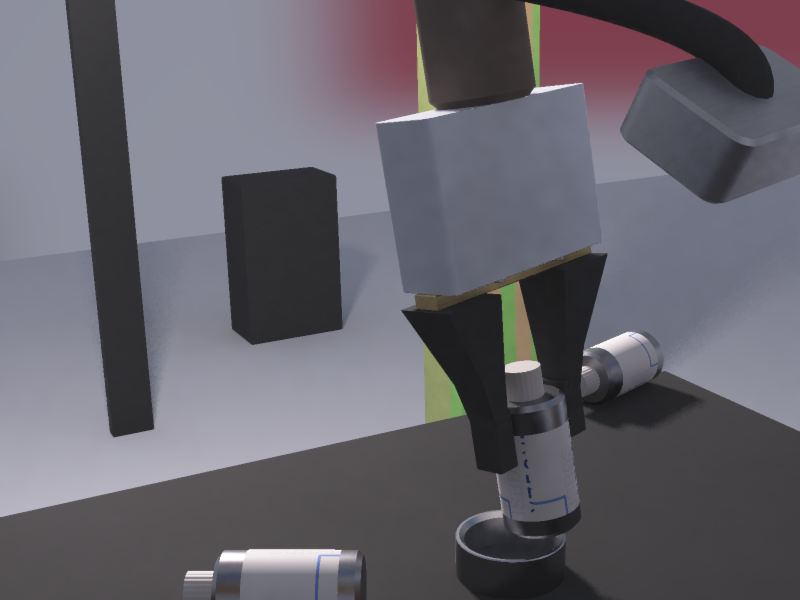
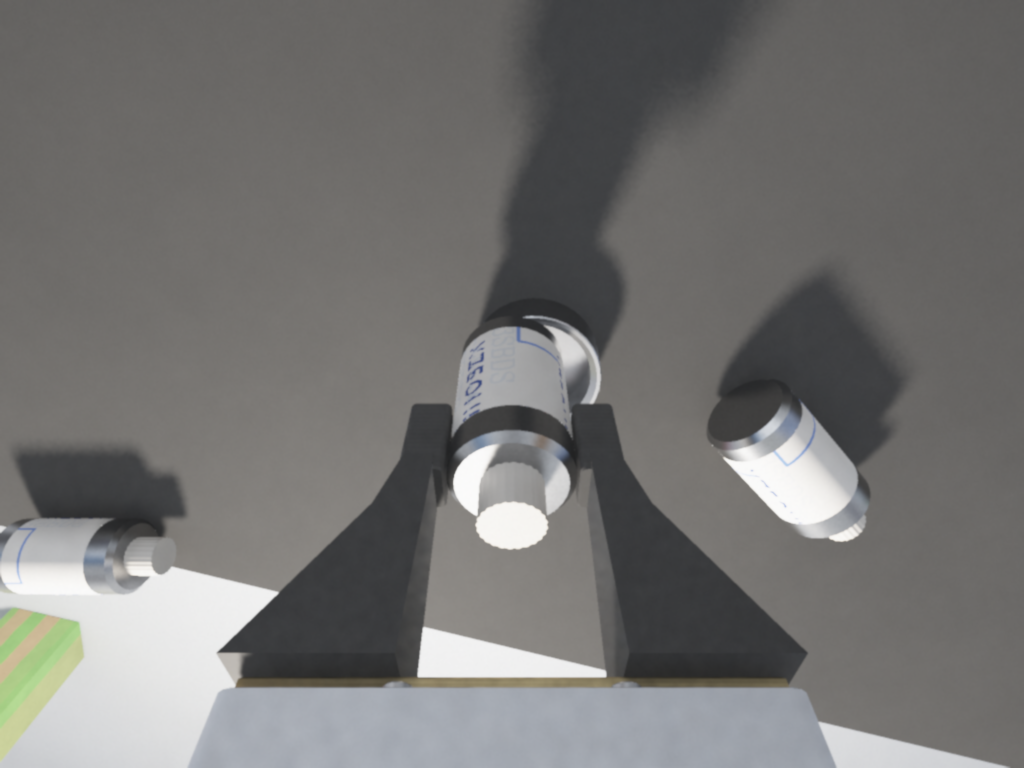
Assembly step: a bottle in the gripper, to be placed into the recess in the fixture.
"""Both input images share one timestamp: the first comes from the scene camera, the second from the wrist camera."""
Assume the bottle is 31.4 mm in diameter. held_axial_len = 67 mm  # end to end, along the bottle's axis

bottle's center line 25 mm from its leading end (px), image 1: (534, 466)
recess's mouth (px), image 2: (533, 379)
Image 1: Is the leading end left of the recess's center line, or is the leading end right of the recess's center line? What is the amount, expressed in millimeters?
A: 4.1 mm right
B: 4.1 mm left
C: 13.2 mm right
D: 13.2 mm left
C
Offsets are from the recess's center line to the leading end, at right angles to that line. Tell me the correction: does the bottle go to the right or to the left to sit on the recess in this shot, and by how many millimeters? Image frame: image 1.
To the left, 13.2 millimeters
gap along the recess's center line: 6.2 mm
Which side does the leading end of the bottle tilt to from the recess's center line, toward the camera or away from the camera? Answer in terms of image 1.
toward
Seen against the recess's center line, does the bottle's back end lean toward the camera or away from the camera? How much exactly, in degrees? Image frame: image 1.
away, 3 degrees
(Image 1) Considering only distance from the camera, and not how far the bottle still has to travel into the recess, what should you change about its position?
Move it farther from the camera
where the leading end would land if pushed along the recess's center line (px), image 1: (543, 537)
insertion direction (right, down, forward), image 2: [0.05, -0.48, 0.88]
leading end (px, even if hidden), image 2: (512, 356)
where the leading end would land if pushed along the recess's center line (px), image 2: (513, 348)
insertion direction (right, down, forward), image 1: [0.03, 0.96, 0.28]
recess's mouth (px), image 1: (510, 534)
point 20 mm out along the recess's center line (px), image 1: (510, 489)
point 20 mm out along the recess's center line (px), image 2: (532, 410)
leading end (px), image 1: (543, 523)
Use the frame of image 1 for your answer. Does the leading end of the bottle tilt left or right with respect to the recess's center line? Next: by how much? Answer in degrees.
right, 8 degrees
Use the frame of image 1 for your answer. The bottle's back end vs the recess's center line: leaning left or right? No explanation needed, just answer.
left
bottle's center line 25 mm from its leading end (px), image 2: (512, 406)
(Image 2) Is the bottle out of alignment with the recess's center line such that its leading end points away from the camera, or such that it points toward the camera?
toward
